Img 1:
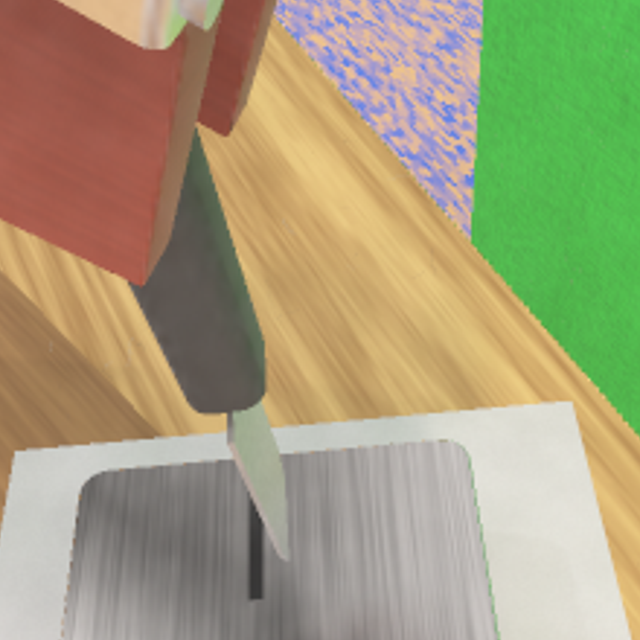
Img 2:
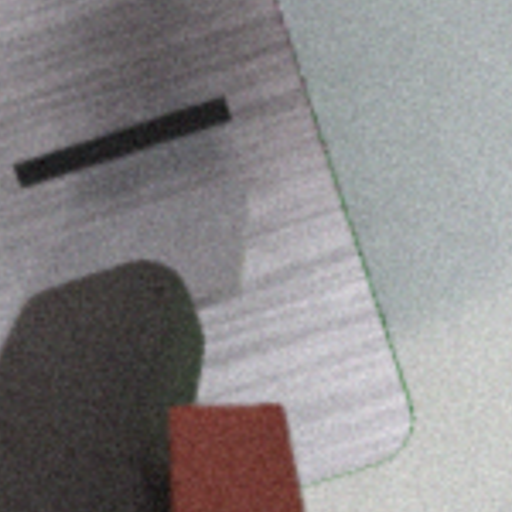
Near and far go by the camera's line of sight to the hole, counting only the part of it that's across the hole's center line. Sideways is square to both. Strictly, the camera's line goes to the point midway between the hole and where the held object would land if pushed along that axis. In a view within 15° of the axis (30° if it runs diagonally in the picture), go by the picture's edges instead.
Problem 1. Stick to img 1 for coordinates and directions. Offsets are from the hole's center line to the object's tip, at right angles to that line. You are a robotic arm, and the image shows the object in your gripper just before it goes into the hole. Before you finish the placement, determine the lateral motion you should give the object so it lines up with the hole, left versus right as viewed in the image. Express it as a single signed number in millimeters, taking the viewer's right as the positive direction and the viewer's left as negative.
-7.9 mm
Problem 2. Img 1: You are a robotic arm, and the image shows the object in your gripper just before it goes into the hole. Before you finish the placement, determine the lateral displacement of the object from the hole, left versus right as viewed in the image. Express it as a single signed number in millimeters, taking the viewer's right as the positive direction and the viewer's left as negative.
+7.9 mm
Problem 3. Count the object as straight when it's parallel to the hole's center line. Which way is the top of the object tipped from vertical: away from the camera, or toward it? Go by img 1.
toward
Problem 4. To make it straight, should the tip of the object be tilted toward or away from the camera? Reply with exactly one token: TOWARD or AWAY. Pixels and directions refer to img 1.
TOWARD
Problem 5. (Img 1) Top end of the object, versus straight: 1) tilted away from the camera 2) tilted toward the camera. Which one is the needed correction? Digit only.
1
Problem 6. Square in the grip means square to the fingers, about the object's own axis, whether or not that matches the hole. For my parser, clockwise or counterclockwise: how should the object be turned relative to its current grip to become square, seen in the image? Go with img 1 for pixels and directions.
clockwise
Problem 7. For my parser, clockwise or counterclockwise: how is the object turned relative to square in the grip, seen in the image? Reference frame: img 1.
counterclockwise
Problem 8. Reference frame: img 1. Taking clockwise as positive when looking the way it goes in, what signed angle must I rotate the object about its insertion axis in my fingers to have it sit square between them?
19°
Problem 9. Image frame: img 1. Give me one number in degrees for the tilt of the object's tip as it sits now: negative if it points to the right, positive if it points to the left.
-2°
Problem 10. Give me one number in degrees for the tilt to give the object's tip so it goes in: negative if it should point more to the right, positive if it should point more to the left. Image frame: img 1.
+2°
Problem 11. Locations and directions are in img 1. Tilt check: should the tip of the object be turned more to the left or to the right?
left
